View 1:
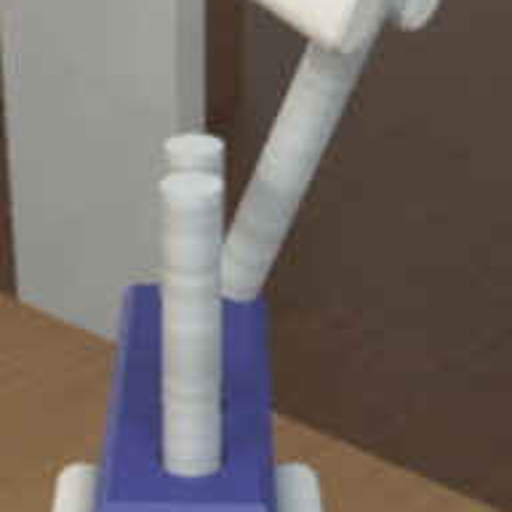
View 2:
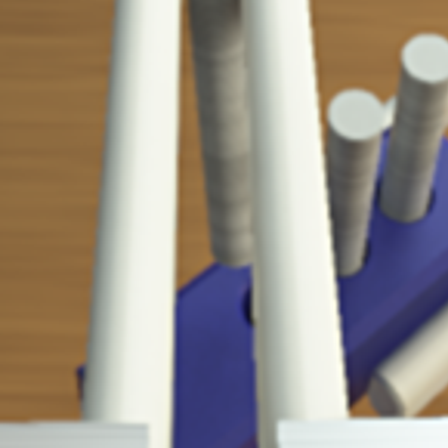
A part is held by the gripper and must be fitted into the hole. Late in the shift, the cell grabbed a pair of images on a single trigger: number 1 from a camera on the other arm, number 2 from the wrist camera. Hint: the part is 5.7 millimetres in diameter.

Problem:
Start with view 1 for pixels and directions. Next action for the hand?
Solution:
Swing the part's tail end 19° to the left and 10° further from the camera, pivoting on its tip. Move the part 4.4 mm to the left and 1.4 mm nearer to the camera. Then push it straight in.

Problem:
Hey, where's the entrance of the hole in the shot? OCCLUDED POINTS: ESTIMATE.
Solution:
x=195, y=357

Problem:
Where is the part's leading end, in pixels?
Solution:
x=234, y=284

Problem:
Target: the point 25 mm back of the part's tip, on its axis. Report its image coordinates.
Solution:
x=316, y=98

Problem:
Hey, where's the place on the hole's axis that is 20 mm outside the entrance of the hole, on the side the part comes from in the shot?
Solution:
x=195, y=196

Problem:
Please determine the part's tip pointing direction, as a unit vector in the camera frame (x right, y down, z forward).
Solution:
[-0.32, 0.72, 0.62]

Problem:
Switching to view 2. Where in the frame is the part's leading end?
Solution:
x=236, y=248

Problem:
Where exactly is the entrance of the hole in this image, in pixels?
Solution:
x=269, y=303

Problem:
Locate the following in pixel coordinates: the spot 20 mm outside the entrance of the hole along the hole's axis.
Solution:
x=275, y=220

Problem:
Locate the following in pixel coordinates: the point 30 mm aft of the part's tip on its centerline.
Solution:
x=216, y=24

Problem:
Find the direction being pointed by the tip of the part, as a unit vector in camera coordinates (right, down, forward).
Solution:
[0.07, 0.88, 0.47]

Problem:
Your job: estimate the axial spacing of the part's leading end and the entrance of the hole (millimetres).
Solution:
8.7 mm

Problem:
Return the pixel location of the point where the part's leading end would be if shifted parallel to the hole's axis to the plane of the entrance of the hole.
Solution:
x=234, y=283

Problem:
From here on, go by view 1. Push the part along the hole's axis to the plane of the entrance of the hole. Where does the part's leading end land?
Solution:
x=233, y=352
